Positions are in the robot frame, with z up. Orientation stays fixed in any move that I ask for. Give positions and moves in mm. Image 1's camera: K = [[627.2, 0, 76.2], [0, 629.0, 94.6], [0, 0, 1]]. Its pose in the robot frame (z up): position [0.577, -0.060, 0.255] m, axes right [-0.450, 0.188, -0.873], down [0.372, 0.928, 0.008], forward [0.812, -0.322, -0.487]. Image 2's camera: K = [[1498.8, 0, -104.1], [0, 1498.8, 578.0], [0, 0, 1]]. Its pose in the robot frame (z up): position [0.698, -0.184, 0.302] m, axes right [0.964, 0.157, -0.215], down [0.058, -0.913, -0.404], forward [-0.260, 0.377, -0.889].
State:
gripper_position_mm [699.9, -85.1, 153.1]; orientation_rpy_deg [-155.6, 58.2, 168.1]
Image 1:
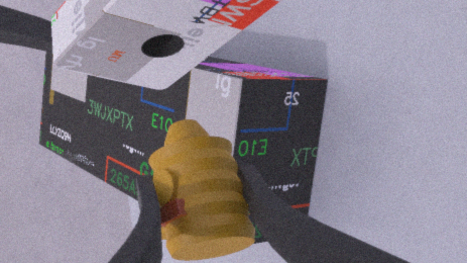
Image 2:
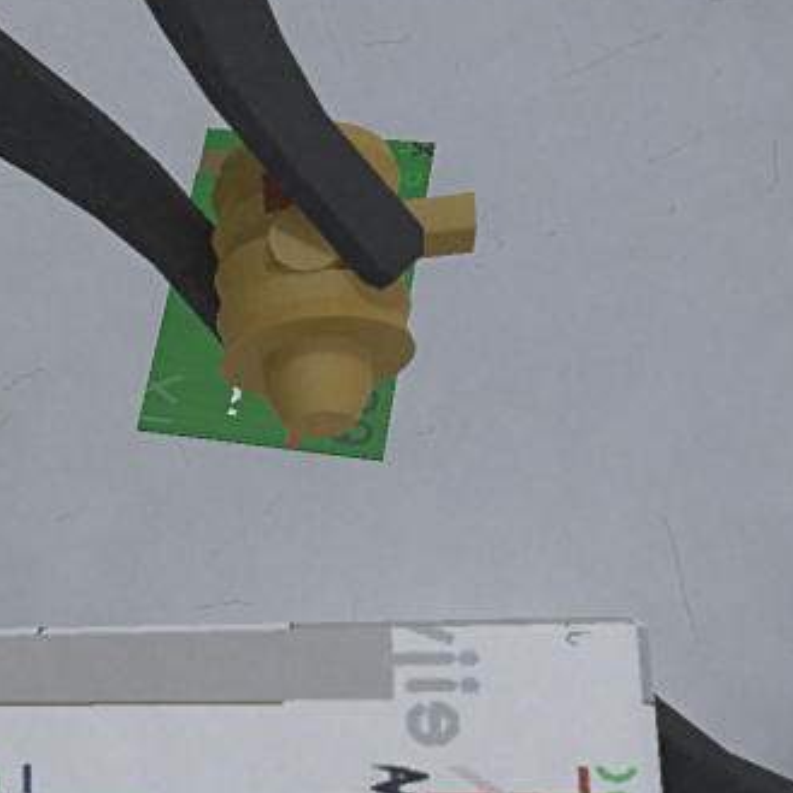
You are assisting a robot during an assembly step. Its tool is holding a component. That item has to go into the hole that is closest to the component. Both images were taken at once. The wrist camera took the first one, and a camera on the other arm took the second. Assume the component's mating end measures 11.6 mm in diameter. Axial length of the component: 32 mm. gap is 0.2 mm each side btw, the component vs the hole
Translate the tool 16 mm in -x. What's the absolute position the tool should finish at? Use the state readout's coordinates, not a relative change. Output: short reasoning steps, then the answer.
Now at [699.9, -85.1, 153.1]
Move by [-16.0, 0.0, 0.0]
x: 699.9 - 16.0 = 683.9
y: -85.1 + 0.0 = -85.1
z: 153.1 + 0.0 = 153.1
So: [683.9, -85.1, 153.1]
